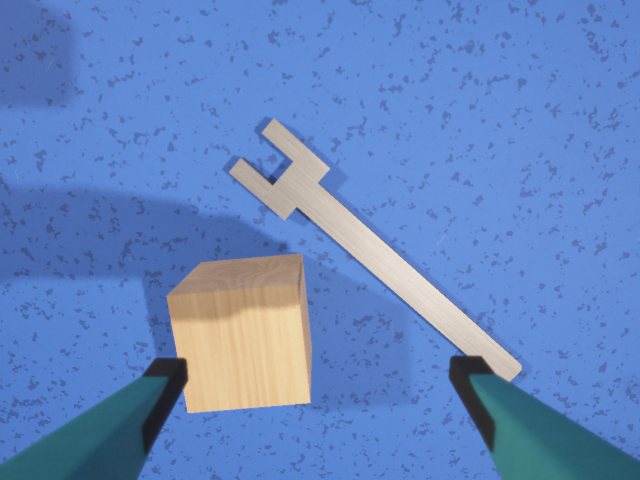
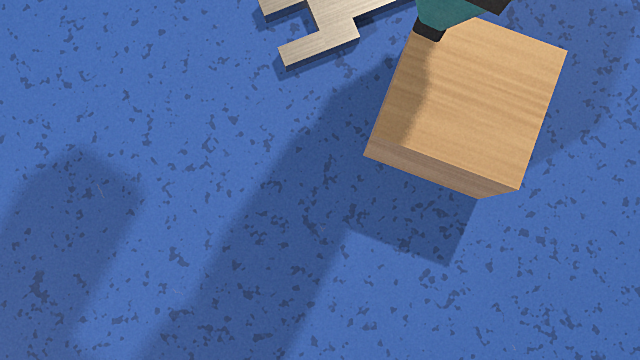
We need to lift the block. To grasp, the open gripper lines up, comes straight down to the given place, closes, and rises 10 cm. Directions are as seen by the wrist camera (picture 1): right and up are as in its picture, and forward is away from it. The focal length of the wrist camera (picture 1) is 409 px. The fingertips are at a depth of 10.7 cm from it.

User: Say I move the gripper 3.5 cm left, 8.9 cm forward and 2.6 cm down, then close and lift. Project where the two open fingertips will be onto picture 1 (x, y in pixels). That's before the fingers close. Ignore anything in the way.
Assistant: [175, 364] and [317, 363]

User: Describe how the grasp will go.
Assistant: It's held firmly, and lifts cleanly.
